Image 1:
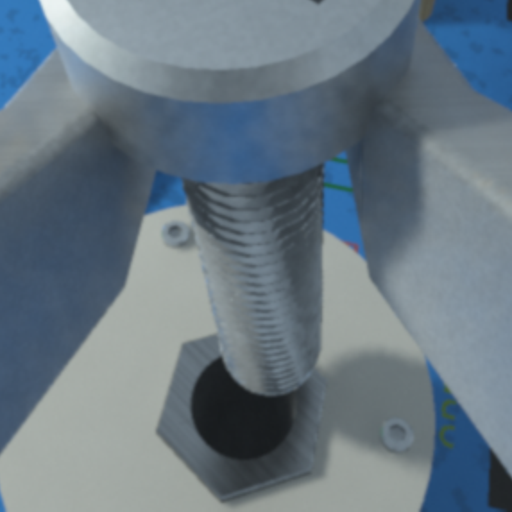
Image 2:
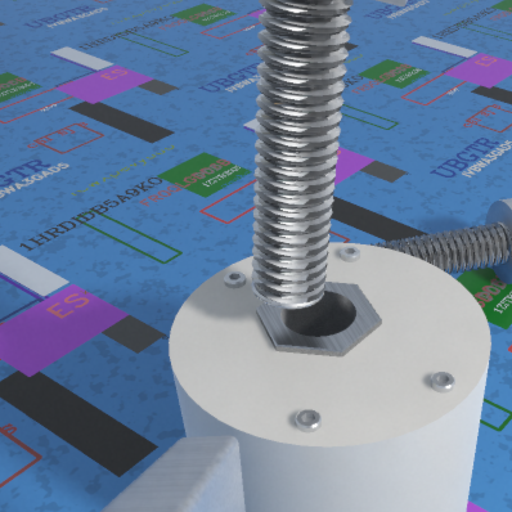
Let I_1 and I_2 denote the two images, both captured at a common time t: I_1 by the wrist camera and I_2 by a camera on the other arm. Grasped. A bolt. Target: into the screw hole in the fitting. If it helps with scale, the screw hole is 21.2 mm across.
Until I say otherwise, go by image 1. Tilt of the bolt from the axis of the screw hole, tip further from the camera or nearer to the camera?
further
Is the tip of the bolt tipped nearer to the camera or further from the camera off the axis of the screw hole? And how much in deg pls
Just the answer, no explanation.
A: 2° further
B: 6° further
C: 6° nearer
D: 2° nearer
B
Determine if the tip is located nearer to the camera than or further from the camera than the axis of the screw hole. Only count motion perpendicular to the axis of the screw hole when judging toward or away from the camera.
further
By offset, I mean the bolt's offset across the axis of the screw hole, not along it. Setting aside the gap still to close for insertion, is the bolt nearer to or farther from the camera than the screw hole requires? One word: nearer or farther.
farther
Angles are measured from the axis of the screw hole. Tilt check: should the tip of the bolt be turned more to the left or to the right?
left
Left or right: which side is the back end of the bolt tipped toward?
Left
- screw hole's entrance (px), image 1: (243, 403)
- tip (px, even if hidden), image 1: (271, 344)
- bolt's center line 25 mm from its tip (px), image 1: (266, 297)
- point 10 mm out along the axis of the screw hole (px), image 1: (244, 382)
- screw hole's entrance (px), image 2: (318, 312)
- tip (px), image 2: (287, 290)
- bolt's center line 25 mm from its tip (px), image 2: (293, 204)
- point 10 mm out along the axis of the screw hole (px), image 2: (317, 283)
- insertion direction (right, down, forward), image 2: [-0.03, 0.72, 0.69]
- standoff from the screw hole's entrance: 10.8 mm
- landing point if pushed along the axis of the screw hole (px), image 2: (290, 322)
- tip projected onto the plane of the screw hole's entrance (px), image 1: (269, 368)
